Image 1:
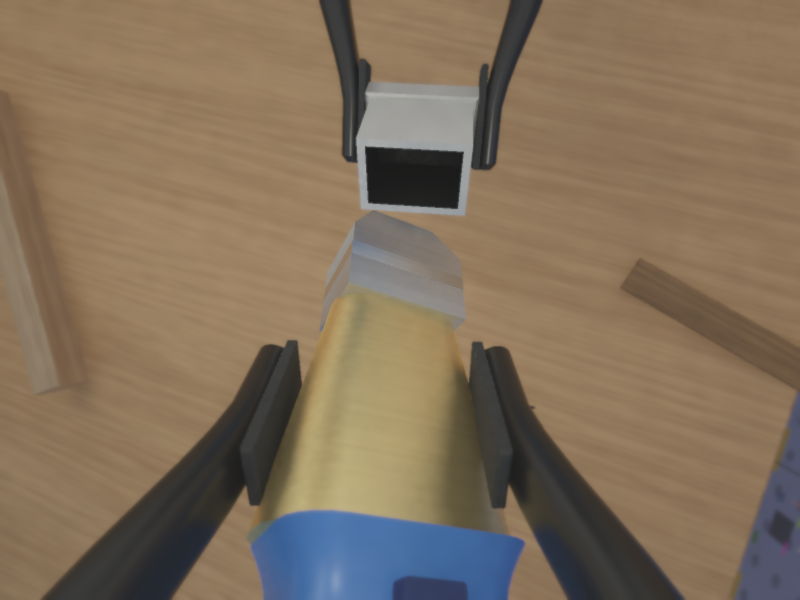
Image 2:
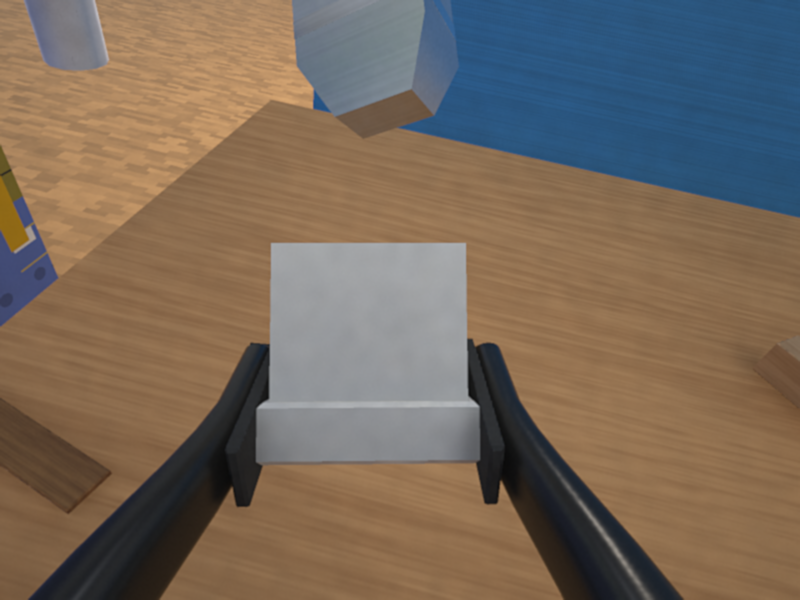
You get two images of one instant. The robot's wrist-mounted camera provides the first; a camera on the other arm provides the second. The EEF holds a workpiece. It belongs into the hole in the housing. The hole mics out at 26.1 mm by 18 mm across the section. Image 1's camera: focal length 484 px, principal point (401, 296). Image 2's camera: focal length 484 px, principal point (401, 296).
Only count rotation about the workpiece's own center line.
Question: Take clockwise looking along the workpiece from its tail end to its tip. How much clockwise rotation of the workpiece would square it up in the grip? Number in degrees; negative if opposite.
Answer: -26
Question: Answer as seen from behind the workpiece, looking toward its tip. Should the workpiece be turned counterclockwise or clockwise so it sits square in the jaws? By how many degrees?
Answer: counterclockwise, 26°
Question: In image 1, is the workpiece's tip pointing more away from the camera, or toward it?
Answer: away
